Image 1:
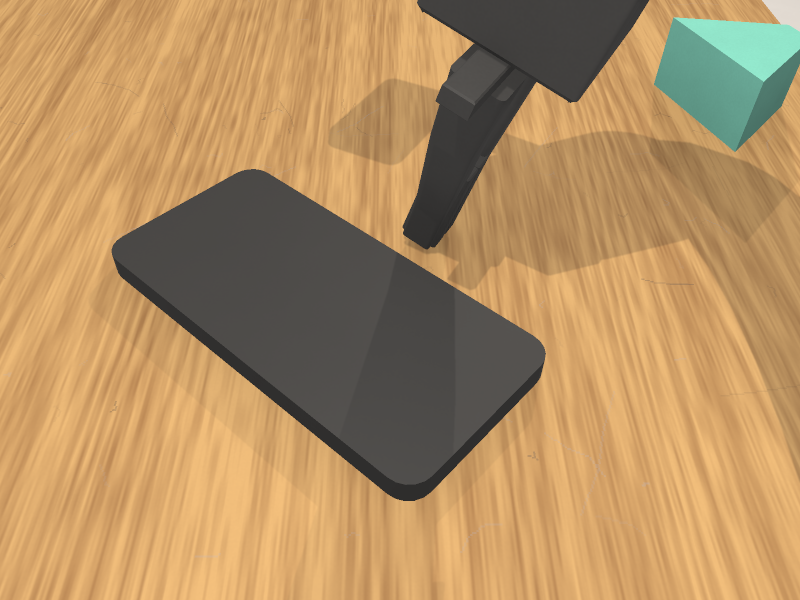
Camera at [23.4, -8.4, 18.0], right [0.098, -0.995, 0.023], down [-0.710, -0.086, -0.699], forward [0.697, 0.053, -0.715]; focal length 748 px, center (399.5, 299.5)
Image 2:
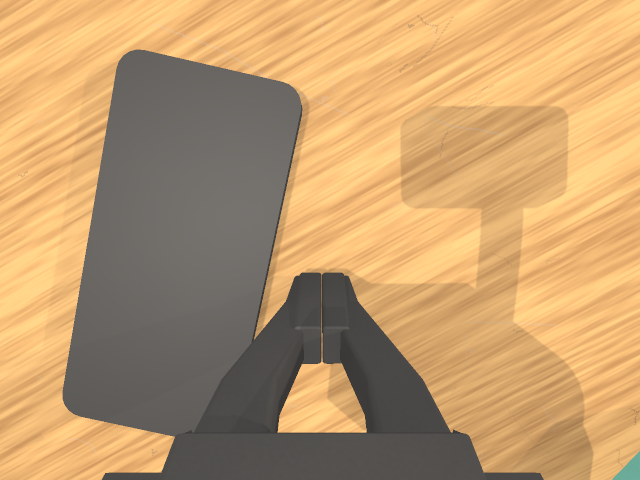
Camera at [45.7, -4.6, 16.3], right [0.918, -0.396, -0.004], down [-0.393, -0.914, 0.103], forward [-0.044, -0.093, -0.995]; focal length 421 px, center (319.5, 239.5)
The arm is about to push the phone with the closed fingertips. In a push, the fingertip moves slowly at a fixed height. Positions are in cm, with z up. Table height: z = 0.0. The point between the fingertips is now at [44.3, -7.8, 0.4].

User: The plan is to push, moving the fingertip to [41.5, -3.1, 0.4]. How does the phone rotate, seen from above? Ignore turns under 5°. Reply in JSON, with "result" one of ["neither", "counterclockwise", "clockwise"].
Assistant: {"result": "counterclockwise"}

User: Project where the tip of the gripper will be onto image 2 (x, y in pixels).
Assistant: [202, 205]

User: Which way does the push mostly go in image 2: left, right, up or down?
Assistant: left

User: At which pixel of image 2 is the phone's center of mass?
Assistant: [181, 254]

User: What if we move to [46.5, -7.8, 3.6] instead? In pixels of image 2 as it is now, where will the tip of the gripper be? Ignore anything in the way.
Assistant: [386, 283]
